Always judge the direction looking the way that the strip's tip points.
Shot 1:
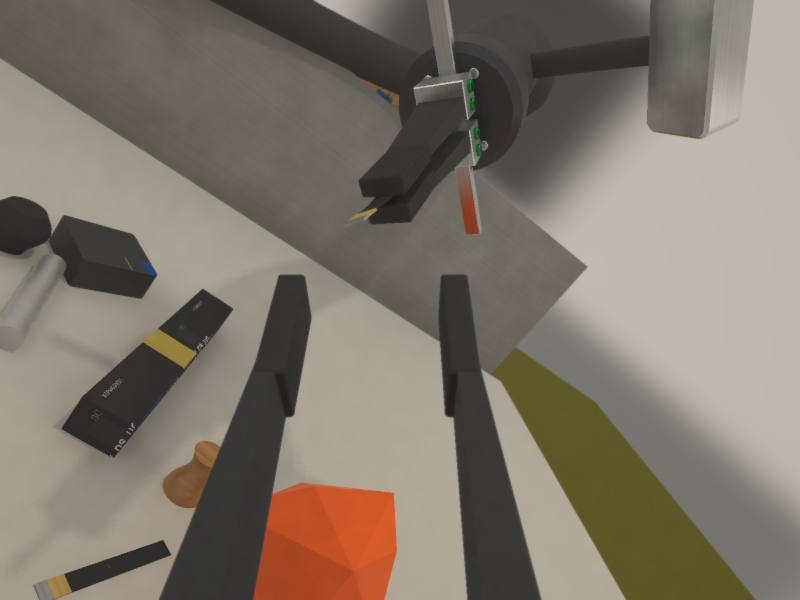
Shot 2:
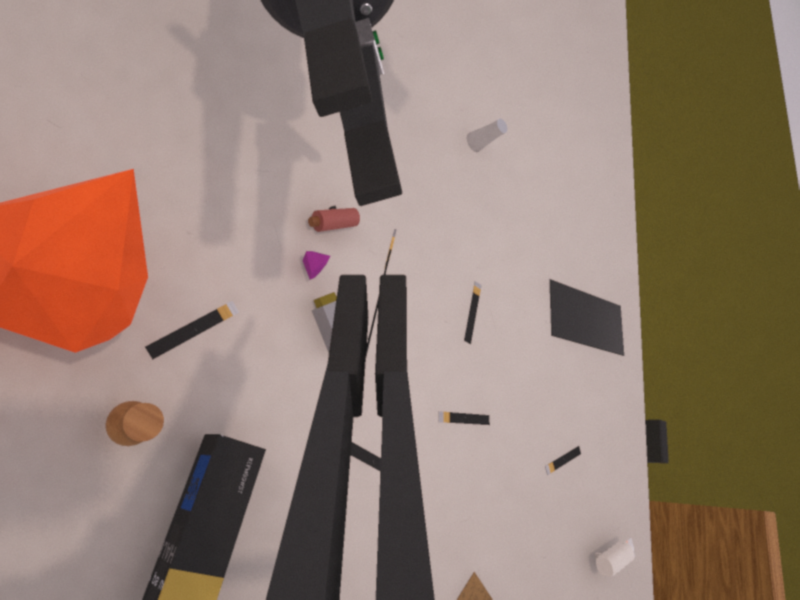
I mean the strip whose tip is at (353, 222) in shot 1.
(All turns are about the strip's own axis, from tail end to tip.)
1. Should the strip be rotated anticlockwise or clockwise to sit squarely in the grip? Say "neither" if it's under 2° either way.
Anticlockwise
